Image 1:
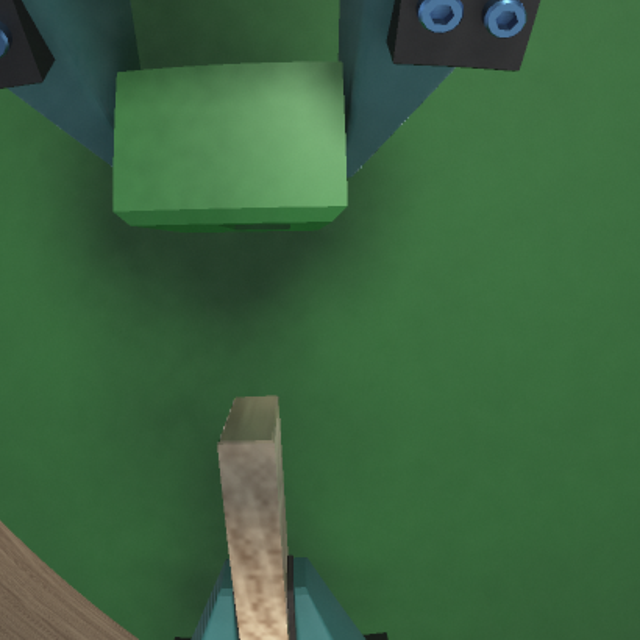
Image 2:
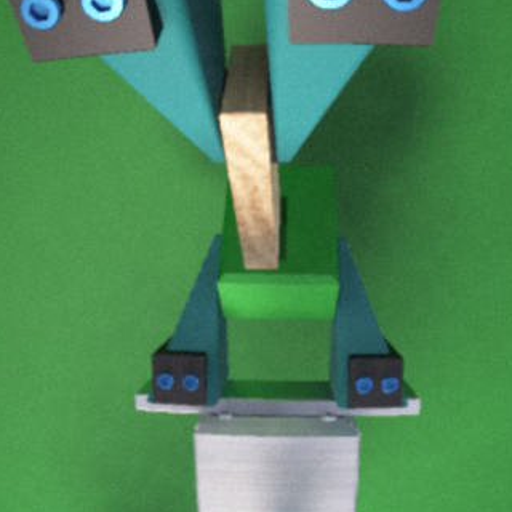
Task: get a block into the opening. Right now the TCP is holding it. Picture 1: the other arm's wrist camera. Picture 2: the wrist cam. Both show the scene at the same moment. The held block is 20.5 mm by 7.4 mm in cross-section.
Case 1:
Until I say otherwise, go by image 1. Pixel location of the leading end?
(251, 415)

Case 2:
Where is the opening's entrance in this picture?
(259, 227)

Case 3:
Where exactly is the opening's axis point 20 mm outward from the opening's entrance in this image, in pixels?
(260, 333)

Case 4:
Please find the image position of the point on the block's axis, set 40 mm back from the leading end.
(268, 619)

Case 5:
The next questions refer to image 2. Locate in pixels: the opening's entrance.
(267, 226)

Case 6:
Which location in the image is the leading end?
(263, 233)

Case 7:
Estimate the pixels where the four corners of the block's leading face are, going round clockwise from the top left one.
(250, 200), (279, 199), (277, 269), (245, 269)

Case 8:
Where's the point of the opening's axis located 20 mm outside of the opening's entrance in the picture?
(266, 184)

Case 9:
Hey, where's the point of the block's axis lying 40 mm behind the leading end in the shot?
(249, 103)

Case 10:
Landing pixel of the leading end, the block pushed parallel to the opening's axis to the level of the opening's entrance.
(266, 291)

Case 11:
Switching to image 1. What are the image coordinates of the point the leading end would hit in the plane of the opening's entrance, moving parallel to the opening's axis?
(247, 221)

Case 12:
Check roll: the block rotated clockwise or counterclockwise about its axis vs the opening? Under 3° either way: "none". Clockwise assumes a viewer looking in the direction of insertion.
none

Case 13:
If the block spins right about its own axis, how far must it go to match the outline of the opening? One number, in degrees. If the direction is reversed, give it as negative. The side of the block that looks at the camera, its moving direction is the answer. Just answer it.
0

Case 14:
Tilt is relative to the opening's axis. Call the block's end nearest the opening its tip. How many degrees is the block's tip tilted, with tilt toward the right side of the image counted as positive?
-2°

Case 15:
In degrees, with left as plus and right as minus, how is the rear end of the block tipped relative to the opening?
-2°

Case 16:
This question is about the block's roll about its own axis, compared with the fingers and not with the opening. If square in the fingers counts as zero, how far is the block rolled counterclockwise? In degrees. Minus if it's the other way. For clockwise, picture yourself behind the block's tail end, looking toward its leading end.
0

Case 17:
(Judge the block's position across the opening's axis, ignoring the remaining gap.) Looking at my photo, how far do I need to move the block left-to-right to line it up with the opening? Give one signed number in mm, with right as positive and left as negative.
+2 mm

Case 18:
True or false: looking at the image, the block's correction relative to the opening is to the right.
True

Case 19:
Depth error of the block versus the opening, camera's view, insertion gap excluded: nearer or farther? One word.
nearer
